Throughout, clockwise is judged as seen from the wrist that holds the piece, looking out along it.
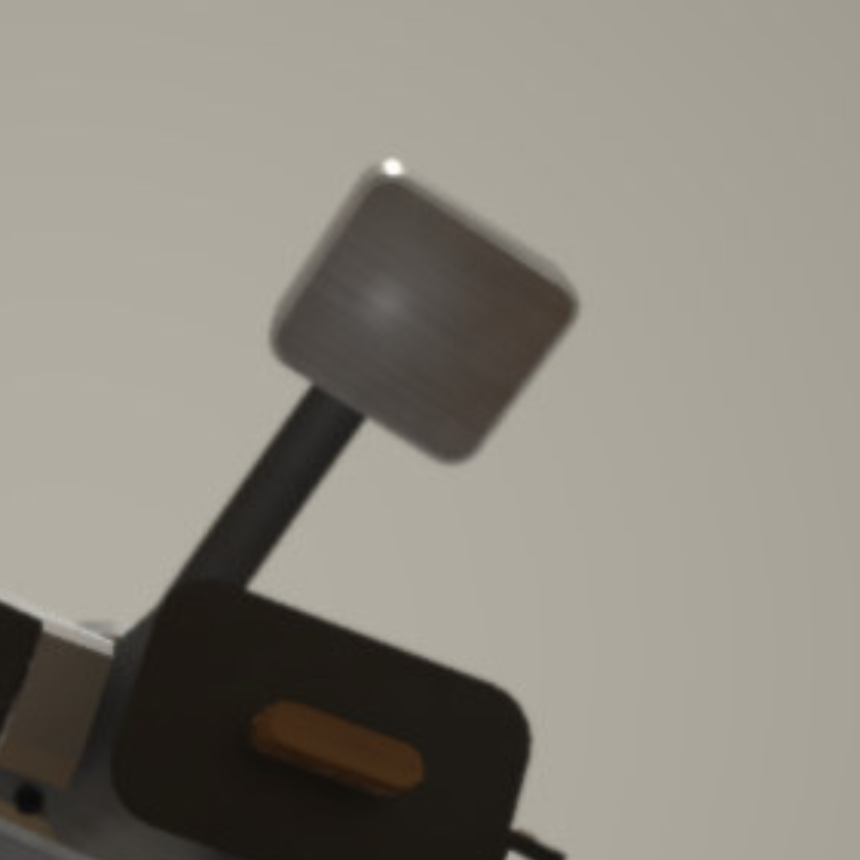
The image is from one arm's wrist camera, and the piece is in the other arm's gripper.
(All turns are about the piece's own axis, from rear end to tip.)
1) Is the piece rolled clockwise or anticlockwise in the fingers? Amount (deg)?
Clockwise, 5°
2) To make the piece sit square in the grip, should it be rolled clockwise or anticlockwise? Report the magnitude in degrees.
Anticlockwise, 5°
